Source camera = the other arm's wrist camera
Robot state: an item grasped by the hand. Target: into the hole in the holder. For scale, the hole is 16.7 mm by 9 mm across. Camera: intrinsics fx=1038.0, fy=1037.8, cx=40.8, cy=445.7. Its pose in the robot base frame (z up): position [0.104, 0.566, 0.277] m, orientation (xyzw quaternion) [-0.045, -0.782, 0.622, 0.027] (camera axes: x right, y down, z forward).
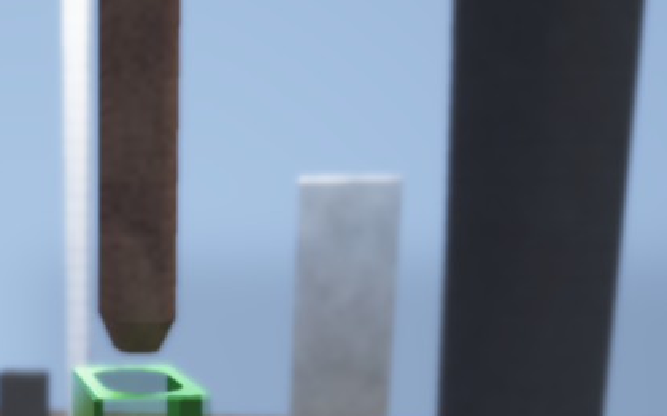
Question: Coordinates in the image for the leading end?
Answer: (135, 348)
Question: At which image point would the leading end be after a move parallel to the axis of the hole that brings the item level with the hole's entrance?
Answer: (135, 371)
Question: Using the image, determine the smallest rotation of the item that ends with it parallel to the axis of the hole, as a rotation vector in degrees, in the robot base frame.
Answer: [0, 0, 0]
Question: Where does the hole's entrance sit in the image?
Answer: (136, 380)
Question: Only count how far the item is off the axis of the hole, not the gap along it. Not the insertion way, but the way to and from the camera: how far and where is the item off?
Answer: 6 mm too far from the camera
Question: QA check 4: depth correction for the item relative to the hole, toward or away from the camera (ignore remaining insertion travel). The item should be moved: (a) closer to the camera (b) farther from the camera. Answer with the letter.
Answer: a
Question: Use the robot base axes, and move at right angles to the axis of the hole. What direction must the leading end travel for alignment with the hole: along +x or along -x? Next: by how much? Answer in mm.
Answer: 1 mm +x
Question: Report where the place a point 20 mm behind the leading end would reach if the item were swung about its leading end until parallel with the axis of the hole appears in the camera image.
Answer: (137, 176)
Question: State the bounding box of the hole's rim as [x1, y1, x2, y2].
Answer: [92, 368, 183, 393]
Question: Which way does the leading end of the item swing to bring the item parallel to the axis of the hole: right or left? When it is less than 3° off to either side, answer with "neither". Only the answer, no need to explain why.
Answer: neither
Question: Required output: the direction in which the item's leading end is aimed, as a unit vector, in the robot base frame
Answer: [0.00, -0.01, -1.00]
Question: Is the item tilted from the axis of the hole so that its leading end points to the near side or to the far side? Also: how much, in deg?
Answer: 0°
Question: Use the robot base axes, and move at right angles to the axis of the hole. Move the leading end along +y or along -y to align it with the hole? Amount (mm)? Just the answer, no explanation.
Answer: 6 mm +y
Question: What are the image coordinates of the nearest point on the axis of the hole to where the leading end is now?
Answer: (136, 355)
